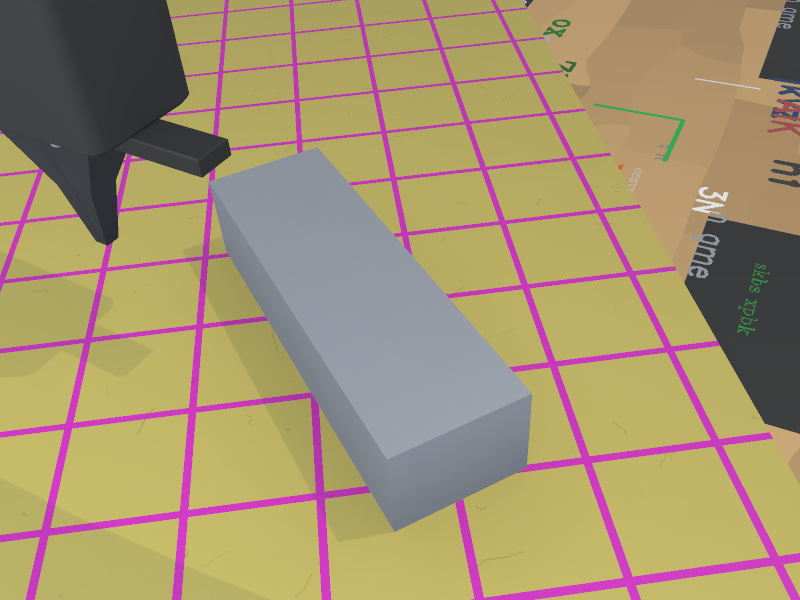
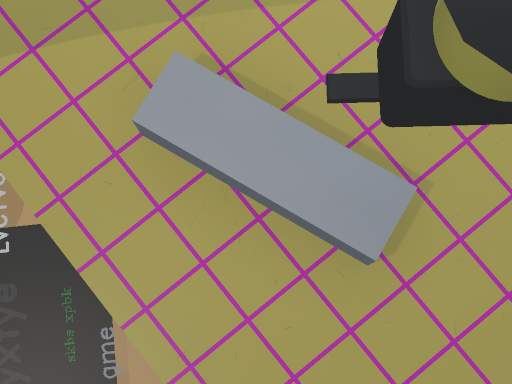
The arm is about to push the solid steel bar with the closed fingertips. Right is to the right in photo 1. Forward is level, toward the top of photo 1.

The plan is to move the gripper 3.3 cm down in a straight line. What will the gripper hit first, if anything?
The table
